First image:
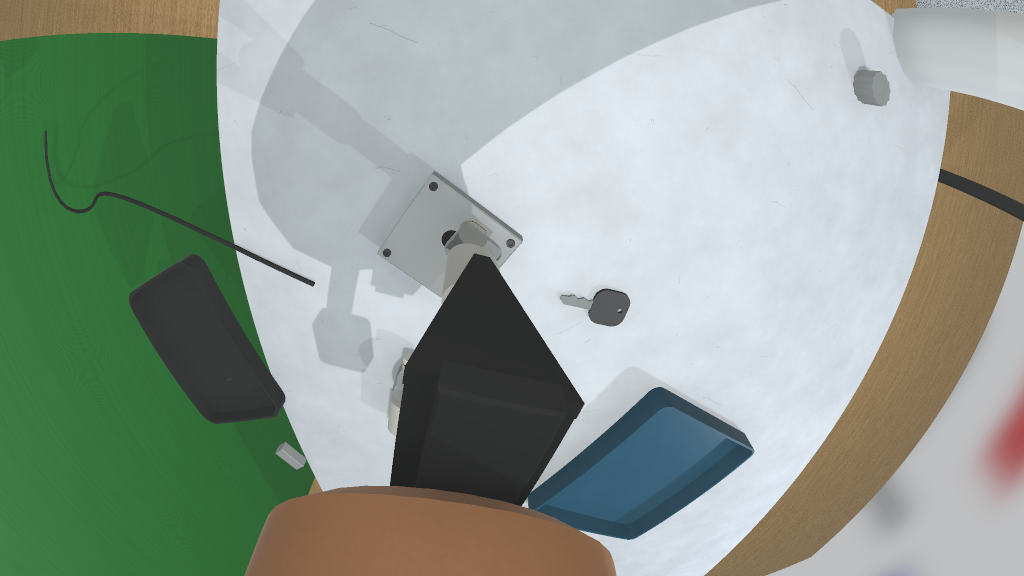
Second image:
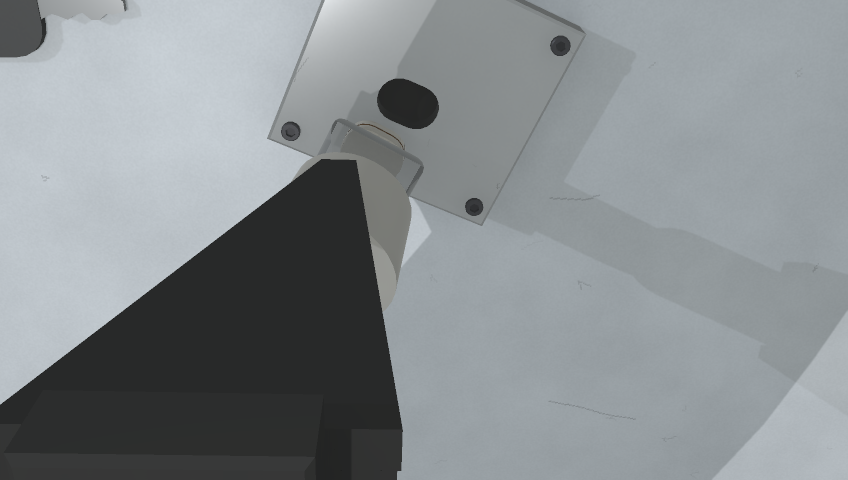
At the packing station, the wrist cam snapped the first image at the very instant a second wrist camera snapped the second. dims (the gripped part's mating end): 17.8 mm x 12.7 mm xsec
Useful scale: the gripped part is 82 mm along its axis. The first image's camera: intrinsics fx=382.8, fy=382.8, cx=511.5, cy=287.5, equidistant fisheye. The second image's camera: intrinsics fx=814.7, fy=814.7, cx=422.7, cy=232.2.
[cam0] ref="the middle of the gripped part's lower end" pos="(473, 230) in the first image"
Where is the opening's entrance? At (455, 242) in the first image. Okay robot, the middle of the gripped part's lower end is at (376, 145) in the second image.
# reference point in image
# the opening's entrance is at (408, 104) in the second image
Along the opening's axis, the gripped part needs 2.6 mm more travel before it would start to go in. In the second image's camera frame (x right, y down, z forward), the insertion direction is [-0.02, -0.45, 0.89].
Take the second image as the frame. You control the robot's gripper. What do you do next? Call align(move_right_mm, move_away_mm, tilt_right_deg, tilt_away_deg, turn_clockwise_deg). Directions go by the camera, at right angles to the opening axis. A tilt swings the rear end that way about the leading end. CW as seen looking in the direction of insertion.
align(8.7, -11.8, 5, 4, -3)
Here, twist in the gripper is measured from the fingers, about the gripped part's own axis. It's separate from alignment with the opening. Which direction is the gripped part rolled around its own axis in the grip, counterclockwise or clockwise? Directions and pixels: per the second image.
Clockwise
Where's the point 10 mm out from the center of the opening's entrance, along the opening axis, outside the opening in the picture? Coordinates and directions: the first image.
(453, 248)
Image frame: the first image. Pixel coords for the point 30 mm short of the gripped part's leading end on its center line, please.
(473, 252)
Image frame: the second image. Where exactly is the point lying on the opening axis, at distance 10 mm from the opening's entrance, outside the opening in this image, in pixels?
(408, 115)
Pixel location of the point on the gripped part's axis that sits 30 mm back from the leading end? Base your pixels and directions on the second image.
(361, 179)
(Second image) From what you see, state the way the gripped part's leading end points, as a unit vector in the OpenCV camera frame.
[0.07, -0.39, 0.92]
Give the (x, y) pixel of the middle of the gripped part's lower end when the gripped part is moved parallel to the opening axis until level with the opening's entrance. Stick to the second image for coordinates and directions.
(376, 141)
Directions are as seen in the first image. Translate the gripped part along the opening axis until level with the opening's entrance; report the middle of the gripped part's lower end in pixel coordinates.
(473, 228)
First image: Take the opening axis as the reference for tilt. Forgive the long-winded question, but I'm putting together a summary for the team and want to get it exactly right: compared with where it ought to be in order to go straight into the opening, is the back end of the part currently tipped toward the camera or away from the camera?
Away
